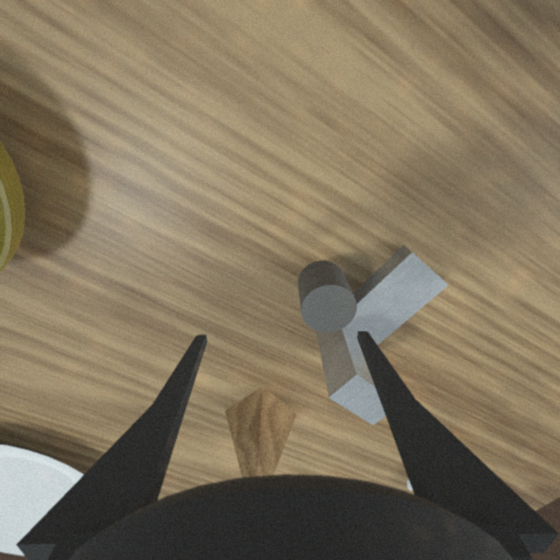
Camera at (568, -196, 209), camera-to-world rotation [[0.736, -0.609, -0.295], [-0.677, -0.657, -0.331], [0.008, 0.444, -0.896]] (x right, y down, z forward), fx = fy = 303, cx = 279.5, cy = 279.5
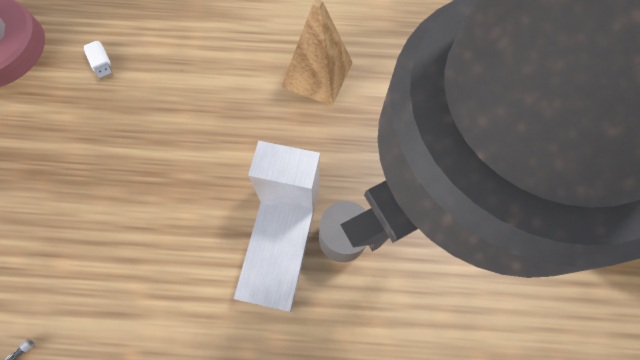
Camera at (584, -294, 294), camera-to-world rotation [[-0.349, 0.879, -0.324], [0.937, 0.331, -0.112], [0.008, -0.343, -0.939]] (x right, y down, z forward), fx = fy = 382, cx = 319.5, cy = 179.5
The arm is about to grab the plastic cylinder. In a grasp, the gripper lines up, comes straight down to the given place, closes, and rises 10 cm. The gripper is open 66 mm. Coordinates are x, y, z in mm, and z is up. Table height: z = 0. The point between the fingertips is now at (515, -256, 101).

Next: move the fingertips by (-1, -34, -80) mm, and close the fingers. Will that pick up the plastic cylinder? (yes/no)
yes

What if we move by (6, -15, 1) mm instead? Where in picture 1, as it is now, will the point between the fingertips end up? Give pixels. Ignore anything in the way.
(315, 351)

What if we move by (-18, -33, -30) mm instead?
(297, 355)
